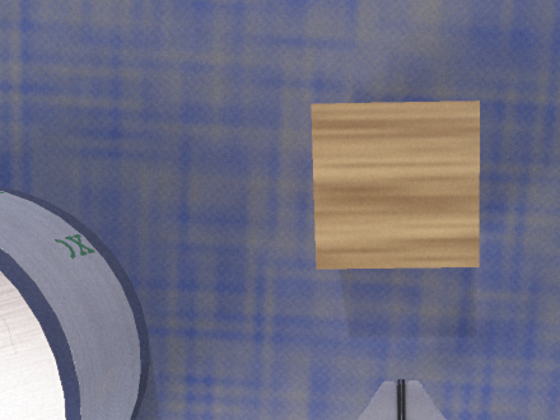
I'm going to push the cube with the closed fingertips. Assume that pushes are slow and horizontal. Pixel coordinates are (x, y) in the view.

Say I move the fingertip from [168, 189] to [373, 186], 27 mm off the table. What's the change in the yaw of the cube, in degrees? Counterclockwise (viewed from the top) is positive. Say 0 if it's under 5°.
0
